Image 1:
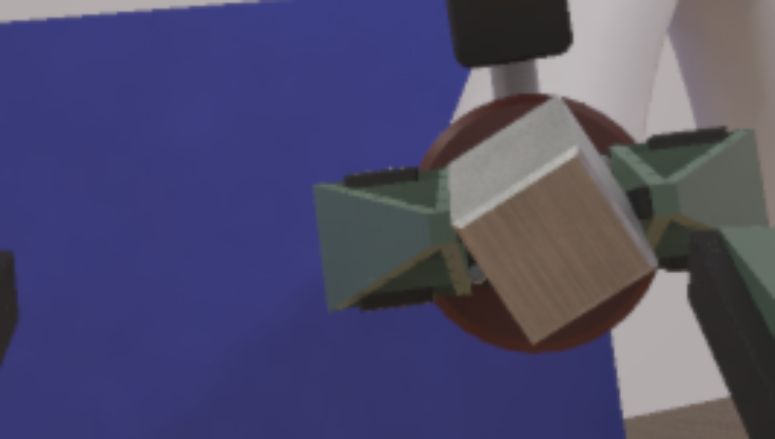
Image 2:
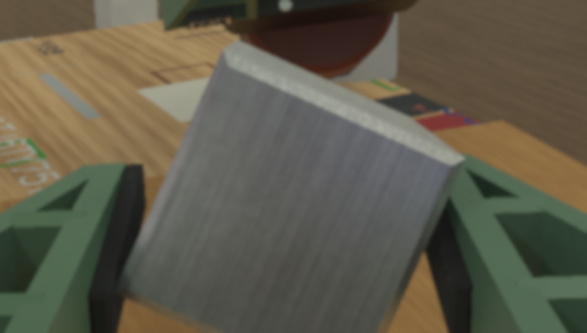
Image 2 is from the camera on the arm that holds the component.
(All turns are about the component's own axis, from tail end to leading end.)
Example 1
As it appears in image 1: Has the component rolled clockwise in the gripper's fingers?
No
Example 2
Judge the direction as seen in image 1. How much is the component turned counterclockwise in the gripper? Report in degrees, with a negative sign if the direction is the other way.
+26
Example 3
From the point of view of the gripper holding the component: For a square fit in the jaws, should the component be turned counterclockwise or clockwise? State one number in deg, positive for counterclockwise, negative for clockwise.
+26
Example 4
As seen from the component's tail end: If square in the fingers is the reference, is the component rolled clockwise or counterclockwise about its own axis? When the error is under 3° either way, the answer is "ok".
Clockwise
